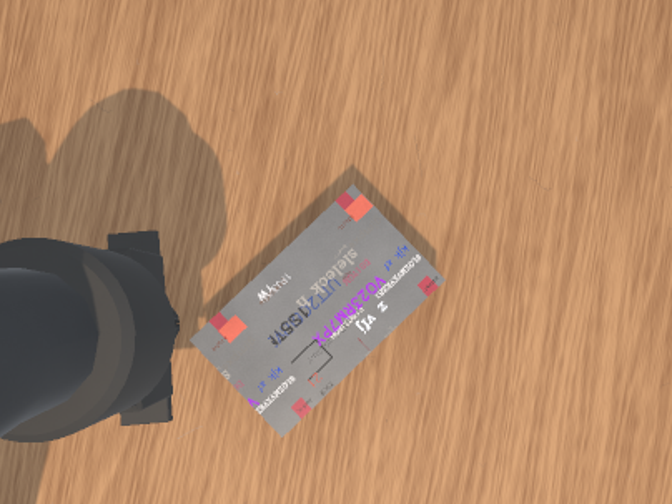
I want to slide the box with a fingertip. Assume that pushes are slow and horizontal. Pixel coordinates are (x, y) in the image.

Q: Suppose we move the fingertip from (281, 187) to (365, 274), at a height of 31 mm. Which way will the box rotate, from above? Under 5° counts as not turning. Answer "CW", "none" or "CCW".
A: CW
